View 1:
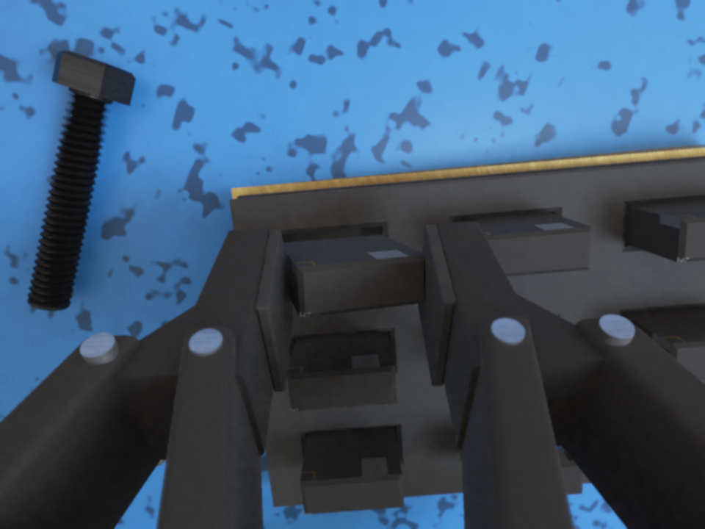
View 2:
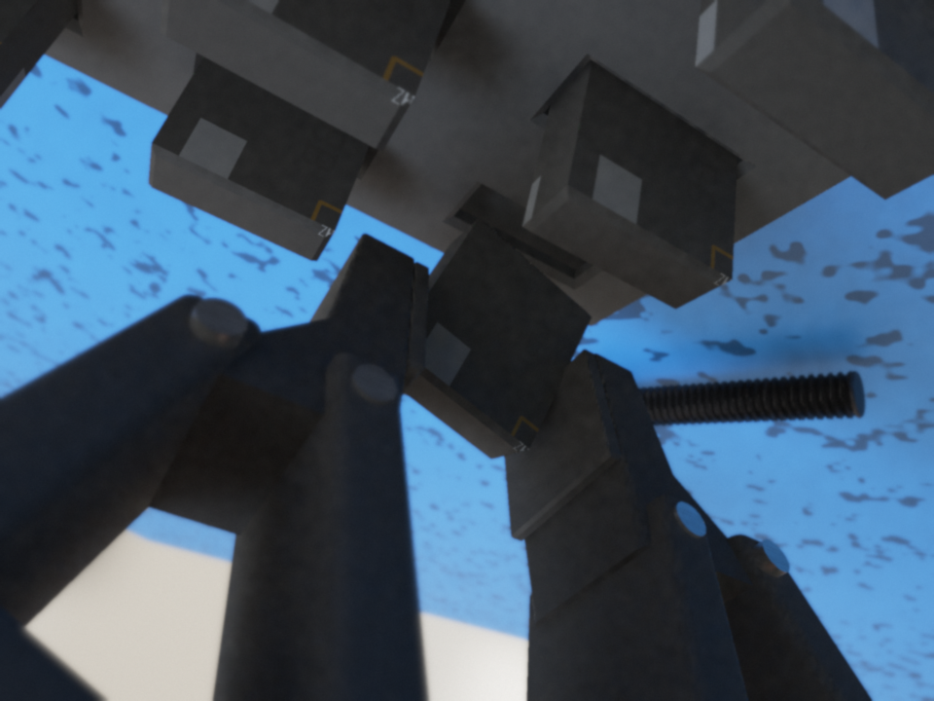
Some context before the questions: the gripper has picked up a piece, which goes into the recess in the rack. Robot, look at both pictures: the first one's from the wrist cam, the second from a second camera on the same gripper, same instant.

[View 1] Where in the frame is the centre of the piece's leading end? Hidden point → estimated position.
[331, 257]
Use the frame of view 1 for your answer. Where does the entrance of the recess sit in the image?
[333, 251]
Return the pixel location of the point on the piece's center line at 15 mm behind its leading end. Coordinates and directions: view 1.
[347, 271]
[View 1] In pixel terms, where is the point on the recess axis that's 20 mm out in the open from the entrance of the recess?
[330, 270]
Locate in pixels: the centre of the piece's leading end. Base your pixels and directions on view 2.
[522, 276]
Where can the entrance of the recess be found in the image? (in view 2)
[530, 240]
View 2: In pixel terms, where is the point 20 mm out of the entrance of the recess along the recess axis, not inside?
[508, 338]
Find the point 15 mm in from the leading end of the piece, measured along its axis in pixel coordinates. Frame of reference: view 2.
[485, 341]
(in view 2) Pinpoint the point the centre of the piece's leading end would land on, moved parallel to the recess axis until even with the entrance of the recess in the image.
[530, 240]
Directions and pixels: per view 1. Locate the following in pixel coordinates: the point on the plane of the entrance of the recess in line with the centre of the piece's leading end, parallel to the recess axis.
[333, 251]
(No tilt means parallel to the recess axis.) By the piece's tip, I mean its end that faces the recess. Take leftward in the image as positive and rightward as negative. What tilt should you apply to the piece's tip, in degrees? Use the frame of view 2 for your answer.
14°
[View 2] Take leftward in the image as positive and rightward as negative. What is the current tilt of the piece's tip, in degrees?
-14°
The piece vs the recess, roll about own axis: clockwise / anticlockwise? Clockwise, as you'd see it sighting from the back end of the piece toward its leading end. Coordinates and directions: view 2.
clockwise
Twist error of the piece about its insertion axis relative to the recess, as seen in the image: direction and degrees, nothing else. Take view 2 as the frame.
clockwise 3°
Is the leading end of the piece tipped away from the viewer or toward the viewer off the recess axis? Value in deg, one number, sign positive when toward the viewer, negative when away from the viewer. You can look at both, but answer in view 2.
-6
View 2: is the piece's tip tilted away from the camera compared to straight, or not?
yes
